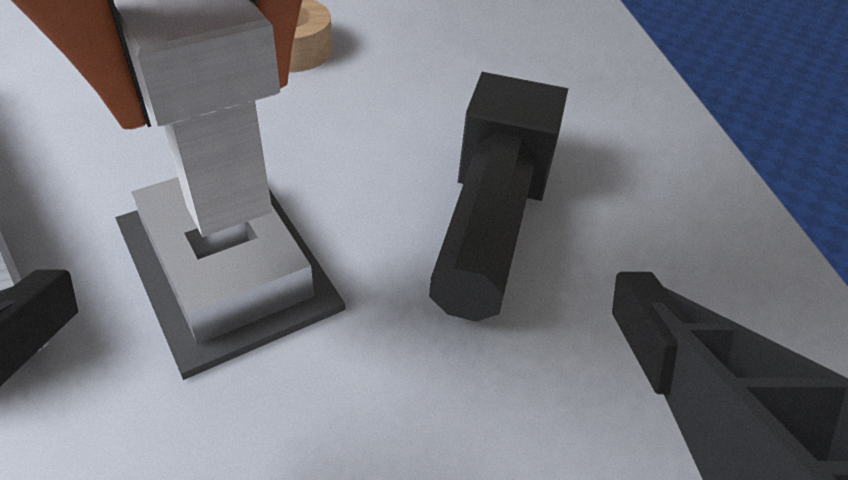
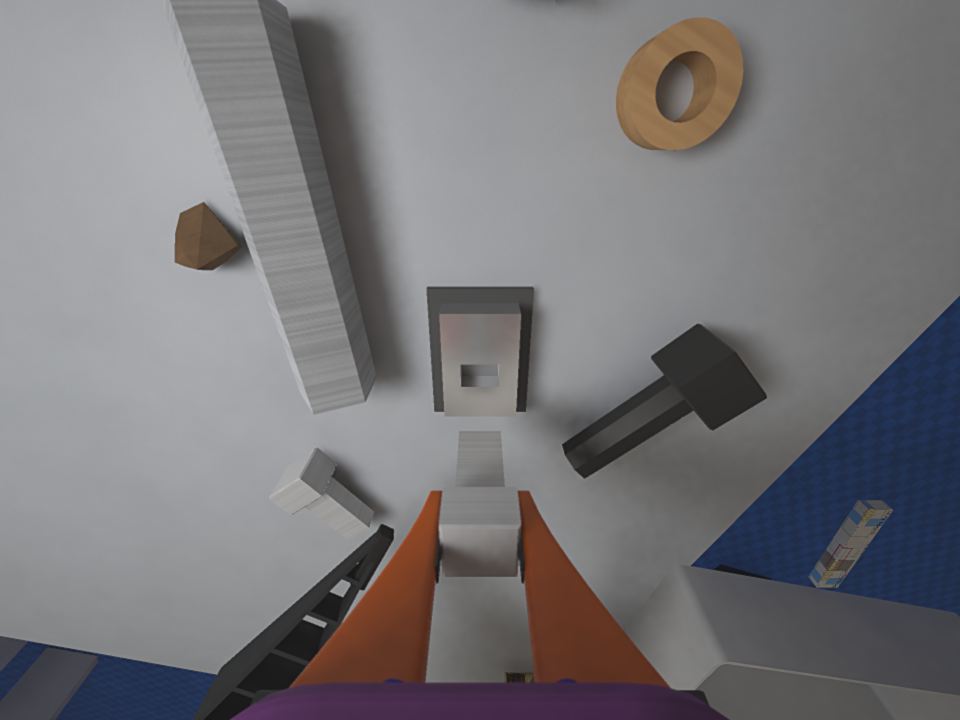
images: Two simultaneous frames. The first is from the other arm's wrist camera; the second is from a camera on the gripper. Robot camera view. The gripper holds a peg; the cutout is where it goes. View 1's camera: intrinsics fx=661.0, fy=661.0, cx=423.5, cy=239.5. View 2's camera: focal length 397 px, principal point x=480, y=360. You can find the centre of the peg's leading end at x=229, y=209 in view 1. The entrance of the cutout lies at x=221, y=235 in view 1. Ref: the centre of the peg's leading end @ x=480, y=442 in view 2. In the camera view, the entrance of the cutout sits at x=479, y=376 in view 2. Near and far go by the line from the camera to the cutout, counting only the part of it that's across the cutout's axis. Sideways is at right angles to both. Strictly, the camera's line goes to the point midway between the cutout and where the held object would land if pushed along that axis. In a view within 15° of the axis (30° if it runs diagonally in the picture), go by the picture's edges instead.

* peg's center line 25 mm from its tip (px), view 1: x=212, y=131
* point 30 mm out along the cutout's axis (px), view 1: x=202, y=158
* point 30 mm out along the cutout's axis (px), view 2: x=479, y=412
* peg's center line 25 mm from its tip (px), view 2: x=480, y=483
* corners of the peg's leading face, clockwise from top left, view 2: x=459, y=431, x=500, y=431, x=500, y=452, x=459, y=452
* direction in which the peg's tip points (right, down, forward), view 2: [0.00, -0.47, 0.88]
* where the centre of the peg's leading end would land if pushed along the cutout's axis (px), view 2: x=480, y=408
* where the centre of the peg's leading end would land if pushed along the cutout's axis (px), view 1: x=244, y=276
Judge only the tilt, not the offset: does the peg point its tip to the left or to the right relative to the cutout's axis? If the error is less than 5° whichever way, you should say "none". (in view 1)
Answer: none
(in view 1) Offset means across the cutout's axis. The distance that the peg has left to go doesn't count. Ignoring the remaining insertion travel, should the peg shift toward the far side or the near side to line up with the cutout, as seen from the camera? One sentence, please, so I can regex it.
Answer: It should shift toward the far side.
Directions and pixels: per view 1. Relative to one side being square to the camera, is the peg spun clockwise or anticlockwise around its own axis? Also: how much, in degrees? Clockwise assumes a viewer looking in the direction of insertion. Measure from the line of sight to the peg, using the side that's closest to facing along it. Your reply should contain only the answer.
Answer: 12° anticlockwise
